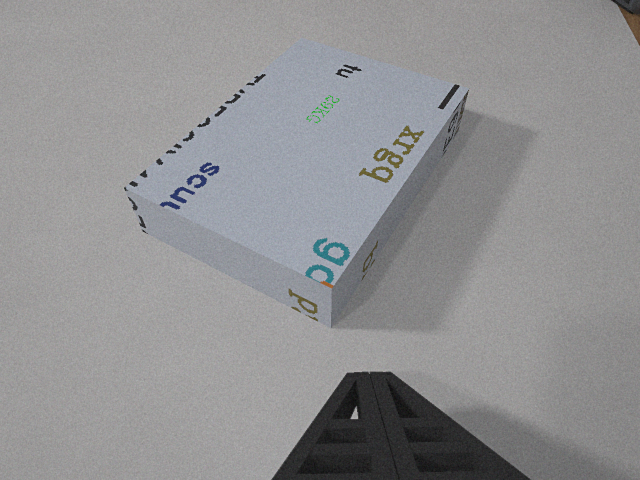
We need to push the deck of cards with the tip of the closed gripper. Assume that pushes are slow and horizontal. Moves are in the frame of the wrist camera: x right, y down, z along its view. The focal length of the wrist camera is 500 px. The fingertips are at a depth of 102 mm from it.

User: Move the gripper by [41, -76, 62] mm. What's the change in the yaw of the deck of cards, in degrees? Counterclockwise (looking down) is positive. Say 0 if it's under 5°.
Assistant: 0
